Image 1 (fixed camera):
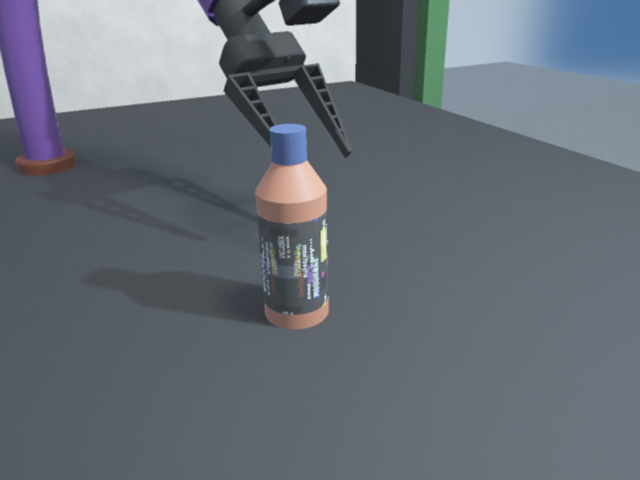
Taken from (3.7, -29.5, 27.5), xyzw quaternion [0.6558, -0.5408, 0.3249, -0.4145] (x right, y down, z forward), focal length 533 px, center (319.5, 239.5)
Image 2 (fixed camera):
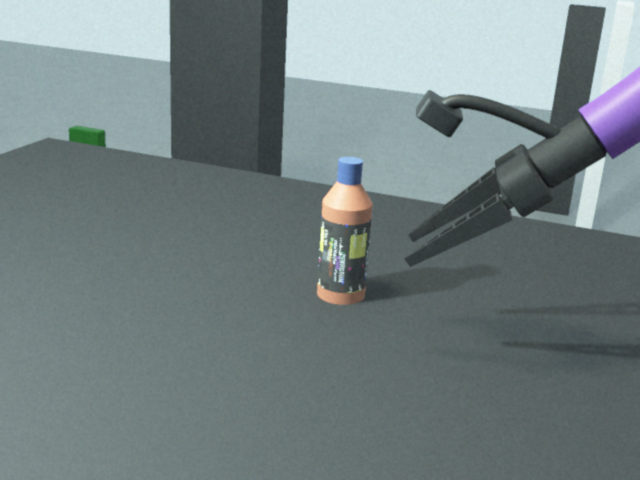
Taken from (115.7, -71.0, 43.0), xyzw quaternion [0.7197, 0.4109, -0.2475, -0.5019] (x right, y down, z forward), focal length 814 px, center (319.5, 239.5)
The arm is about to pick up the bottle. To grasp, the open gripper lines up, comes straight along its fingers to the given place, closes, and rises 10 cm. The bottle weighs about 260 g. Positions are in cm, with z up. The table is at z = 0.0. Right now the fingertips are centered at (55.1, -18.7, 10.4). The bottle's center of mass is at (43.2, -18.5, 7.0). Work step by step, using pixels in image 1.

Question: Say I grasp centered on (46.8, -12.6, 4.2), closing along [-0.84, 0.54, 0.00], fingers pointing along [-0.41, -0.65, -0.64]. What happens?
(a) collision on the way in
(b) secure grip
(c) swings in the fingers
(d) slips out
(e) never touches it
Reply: Open fingertips: (218, 258) and (269, 236)
Their height above the table: 4.2 cm
Way in: clear.
Between the pads: nothing. They close 4.8 cm short of it.
Answer: e
